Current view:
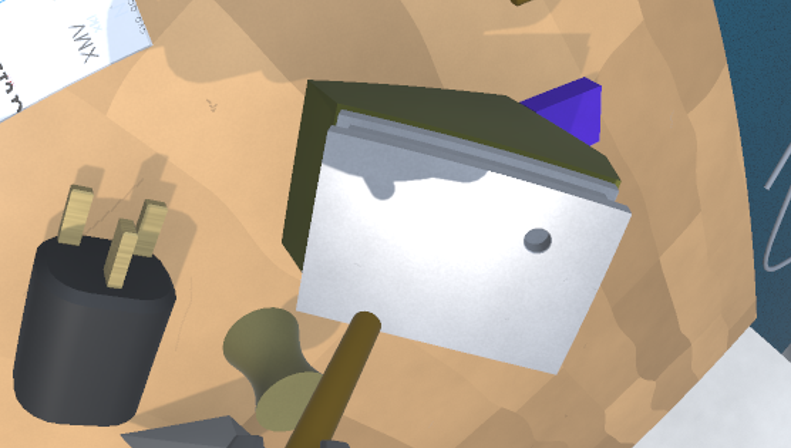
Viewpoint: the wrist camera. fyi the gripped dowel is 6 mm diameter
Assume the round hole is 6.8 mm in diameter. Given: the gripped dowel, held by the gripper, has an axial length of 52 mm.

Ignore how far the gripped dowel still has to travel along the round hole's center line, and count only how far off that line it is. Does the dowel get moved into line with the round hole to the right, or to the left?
right
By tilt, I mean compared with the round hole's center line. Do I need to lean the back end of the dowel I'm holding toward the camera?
No.
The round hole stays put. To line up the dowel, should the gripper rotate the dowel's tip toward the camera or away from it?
Rotate the tip 2° toward the camera.
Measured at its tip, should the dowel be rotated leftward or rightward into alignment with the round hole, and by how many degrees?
Leftward, 7°
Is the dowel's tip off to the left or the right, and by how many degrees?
The right, 7°
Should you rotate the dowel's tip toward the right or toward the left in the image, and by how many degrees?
Toward the left, 7°
